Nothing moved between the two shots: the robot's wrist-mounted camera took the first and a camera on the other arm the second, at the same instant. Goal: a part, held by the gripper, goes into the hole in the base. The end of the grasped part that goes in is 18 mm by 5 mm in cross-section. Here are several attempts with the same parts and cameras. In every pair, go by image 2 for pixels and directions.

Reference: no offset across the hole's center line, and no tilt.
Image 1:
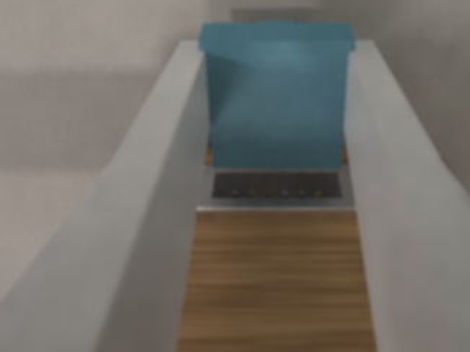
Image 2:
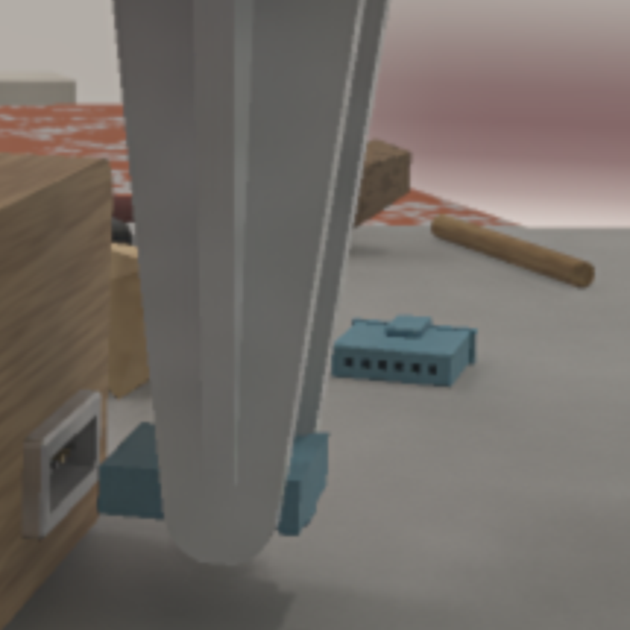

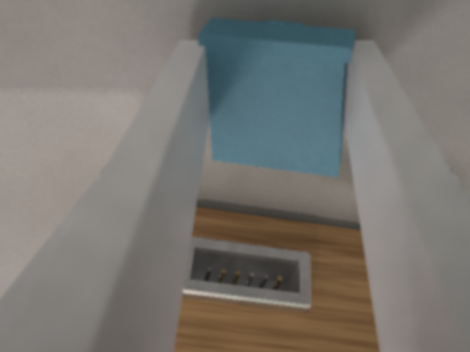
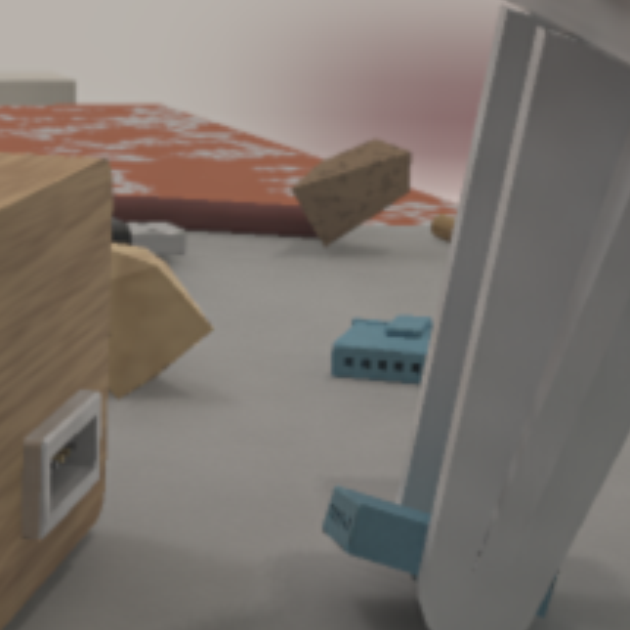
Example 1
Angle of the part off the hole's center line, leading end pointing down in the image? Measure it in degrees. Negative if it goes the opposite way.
-12
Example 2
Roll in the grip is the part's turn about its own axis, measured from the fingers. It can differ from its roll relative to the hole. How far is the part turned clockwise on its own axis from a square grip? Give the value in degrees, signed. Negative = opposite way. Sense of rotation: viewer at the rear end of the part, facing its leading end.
+12
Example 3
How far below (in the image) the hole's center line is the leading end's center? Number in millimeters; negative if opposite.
+3.2
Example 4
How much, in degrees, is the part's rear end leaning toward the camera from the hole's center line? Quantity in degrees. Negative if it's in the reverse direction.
-17
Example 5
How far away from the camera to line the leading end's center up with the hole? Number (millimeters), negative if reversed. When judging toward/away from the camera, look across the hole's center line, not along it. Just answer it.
-1.5
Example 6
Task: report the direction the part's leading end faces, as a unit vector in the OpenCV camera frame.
[-0.95, -0.30, -0.04]
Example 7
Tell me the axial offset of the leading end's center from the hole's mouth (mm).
27.4 mm

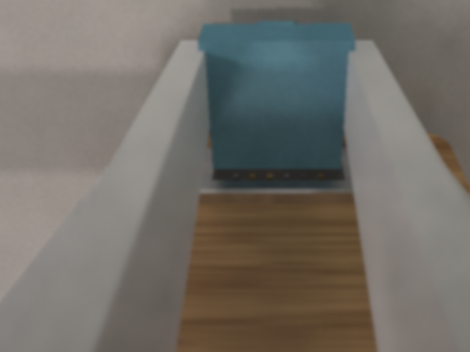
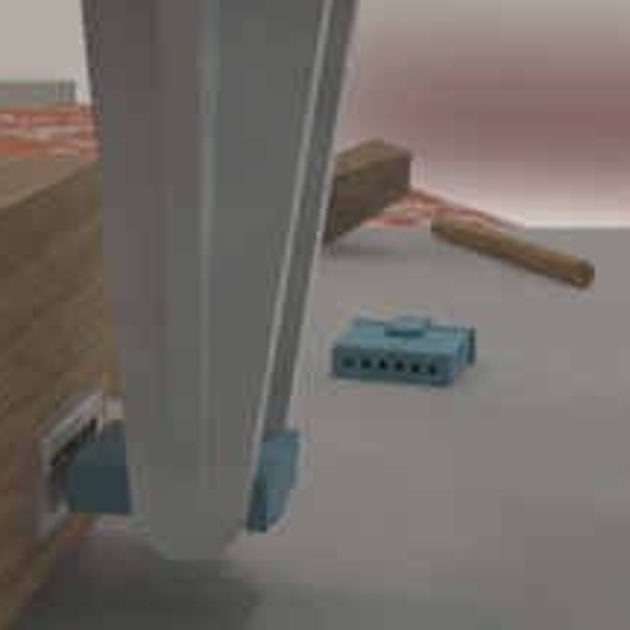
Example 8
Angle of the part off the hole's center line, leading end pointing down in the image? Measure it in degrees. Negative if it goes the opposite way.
0
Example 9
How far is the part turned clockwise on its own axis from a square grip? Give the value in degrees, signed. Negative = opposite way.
0
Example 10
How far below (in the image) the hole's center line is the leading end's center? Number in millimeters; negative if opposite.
-0.1
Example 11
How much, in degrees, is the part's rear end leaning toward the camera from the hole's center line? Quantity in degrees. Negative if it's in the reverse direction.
0
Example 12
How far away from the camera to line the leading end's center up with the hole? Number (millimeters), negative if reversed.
-0.2
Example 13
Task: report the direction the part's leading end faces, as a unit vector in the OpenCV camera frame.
[-0.98, -0.06, 0.21]
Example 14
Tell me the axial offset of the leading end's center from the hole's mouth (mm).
1.5 mm

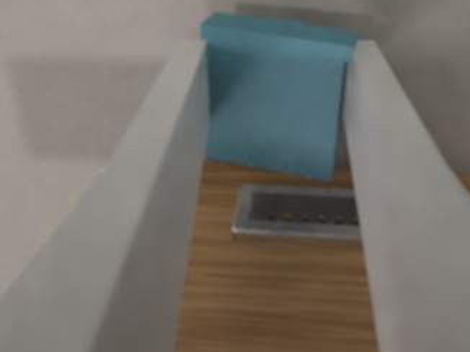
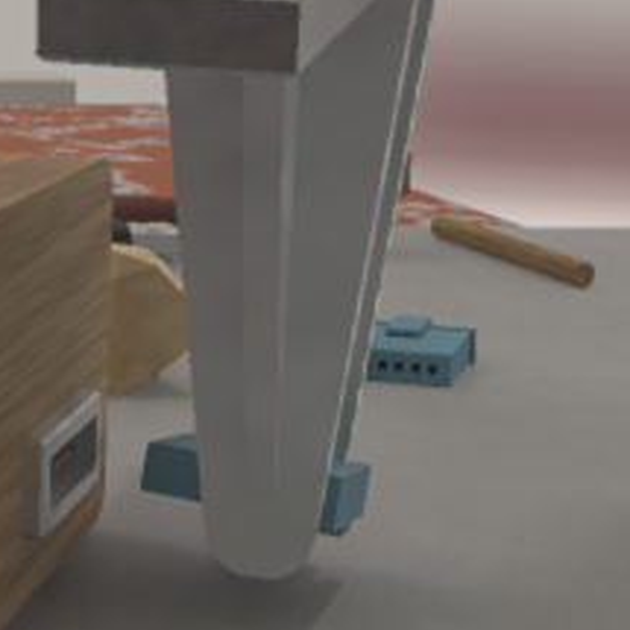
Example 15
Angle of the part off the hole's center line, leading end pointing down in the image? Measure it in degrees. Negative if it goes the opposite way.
-6
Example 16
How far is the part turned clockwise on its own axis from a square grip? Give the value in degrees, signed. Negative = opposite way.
+15
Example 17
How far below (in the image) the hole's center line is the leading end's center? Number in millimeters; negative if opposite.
-1.1
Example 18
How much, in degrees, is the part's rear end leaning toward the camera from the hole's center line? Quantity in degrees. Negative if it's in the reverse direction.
+2
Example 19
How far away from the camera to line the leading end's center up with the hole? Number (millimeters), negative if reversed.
-6.2
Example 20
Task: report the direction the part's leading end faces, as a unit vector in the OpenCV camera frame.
[-0.95, -0.16, 0.25]
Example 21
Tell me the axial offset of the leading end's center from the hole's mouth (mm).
8.1 mm

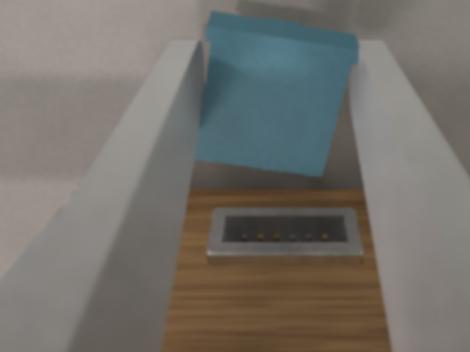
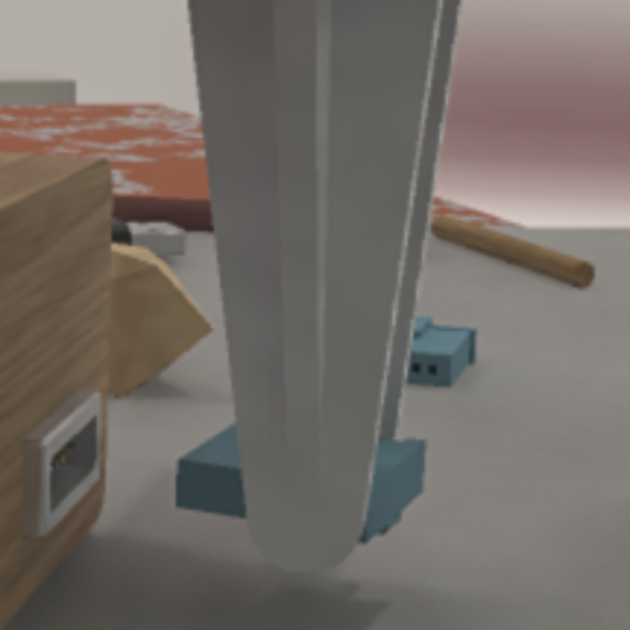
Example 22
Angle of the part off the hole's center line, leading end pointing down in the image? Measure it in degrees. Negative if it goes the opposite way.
-4
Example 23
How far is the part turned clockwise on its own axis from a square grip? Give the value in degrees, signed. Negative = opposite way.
-1
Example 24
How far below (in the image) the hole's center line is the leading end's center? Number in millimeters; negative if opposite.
-1.4
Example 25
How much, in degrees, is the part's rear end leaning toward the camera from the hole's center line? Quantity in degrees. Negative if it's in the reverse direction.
+10
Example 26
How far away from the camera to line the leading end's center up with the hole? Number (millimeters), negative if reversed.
-3.6
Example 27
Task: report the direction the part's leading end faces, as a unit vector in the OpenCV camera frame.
[-0.92, -0.10, 0.38]
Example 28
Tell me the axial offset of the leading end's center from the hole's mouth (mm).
13.2 mm
